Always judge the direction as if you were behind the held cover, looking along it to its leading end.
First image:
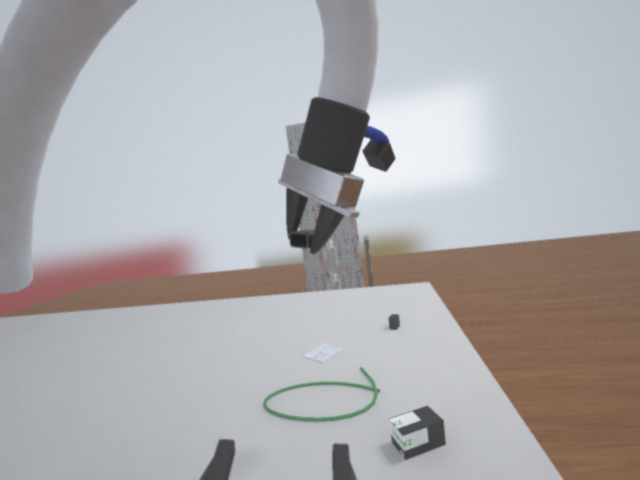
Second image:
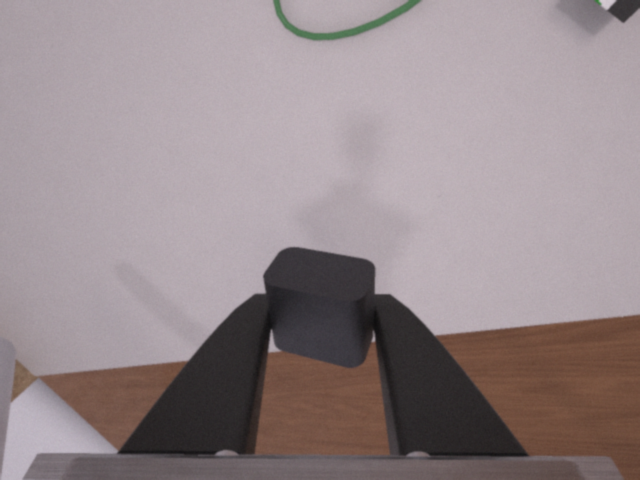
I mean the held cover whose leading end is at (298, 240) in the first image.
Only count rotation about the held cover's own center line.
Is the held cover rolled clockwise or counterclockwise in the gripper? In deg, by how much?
20° clockwise
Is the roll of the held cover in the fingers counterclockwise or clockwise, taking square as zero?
Clockwise
